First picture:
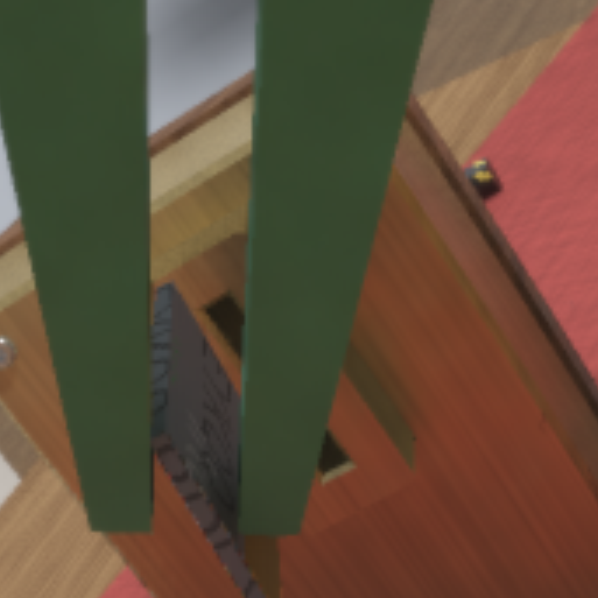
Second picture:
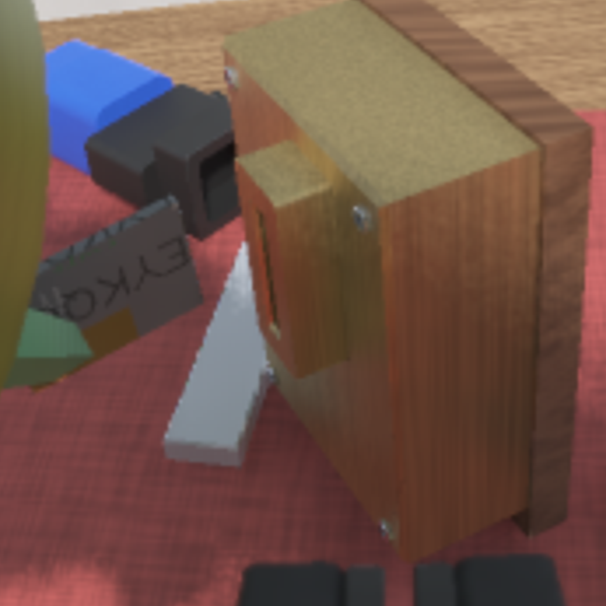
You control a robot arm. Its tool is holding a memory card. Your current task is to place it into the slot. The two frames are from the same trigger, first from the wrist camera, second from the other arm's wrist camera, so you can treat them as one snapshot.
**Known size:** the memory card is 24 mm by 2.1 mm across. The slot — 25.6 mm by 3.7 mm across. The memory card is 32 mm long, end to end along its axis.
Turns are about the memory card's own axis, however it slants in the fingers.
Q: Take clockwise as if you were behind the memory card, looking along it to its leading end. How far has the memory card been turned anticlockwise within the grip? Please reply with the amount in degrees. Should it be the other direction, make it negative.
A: 28.2
